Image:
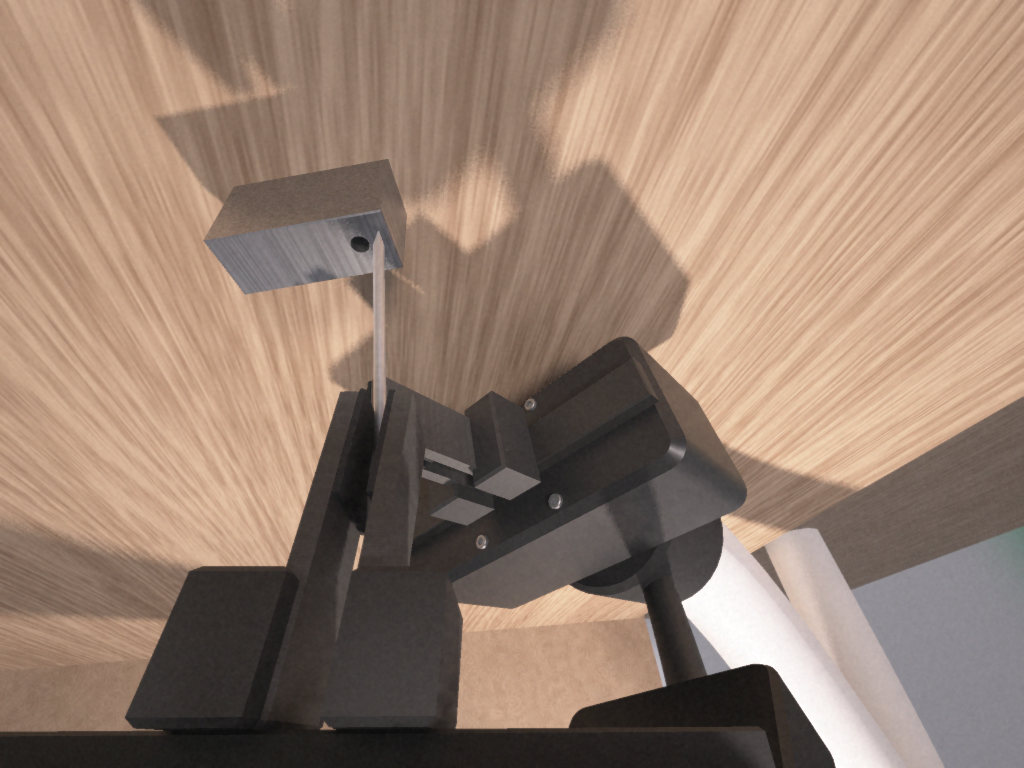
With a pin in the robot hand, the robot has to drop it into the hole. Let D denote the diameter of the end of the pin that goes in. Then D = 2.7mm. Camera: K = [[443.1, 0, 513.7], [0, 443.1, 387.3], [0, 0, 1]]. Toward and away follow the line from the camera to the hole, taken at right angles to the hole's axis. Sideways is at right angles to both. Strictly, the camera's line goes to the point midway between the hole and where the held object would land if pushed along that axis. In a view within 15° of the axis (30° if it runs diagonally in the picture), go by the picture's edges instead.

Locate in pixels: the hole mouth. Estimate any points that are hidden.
(360, 244)

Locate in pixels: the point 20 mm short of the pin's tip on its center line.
(379, 301)

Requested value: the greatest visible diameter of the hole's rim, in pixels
20

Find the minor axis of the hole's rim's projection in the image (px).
15

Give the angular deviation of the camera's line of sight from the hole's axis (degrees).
34.7

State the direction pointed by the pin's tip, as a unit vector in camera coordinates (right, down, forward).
[-0.10, -0.95, 0.30]

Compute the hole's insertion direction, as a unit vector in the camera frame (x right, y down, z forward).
[-0.11, -0.78, 0.62]

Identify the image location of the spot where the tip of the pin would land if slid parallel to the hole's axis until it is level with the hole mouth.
(378, 229)

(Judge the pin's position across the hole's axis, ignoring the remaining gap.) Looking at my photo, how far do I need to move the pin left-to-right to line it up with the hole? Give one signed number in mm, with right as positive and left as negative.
-3.9 mm

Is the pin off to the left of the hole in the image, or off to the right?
It's off to the right.

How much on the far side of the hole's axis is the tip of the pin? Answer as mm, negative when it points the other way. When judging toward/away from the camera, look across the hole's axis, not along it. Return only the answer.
-5.9

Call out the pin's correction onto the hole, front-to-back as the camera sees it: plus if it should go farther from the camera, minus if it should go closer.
+5.9 mm

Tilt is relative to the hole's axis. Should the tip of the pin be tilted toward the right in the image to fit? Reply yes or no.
yes

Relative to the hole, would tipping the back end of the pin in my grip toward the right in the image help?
No

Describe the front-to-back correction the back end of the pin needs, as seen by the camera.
Leaning toward the camera

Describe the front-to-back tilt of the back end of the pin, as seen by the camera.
Leaning away from the camera
